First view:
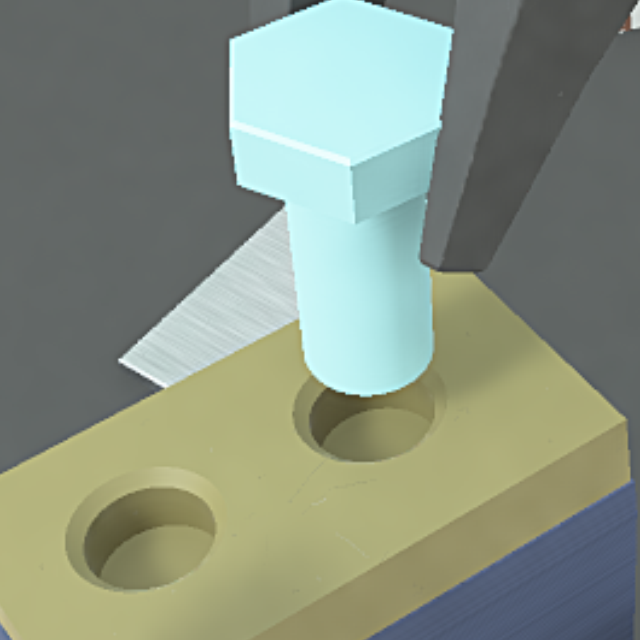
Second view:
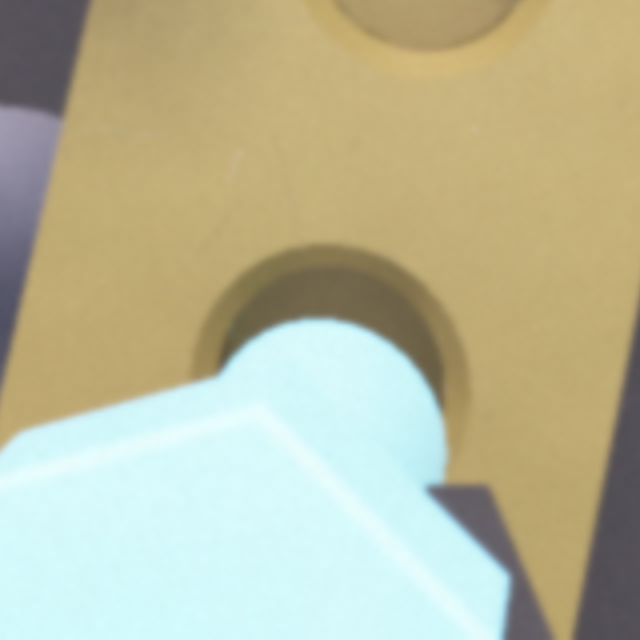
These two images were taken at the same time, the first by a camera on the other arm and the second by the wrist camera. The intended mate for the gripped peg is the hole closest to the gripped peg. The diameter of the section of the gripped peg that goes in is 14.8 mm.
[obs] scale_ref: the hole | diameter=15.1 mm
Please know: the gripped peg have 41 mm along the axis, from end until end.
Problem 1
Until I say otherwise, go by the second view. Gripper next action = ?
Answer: Swing the gripped peg's rear end 5 degrees to the right and 2 degrees toward the top of the picture, pivoting on its tip. Shift the gripped peg 1.5 mm toward the top of the picture. Then guide it straight in.
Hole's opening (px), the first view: [370, 405]
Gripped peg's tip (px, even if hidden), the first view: [369, 351]
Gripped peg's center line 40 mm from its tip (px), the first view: [346, 79]
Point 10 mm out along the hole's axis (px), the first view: [357, 345]
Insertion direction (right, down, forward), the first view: [0.06, 0.65, 0.76]
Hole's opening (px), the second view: [329, 388]
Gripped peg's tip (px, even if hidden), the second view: [324, 442]
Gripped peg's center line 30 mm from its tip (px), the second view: [238, 626]
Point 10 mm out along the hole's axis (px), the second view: [321, 425]
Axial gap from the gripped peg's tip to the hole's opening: 7.8 mm
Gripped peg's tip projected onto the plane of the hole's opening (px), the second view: [330, 412]
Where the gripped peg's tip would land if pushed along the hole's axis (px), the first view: [378, 397]
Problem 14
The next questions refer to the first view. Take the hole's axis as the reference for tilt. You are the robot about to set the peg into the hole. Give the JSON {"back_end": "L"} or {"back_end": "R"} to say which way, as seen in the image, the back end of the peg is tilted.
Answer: {"back_end": "R"}
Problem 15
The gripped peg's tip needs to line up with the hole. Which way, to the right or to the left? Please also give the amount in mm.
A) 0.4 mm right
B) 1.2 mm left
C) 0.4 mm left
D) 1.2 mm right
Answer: B
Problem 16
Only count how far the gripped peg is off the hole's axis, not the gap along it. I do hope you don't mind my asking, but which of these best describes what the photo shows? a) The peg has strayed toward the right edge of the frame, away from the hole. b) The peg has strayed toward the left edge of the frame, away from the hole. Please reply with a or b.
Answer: a
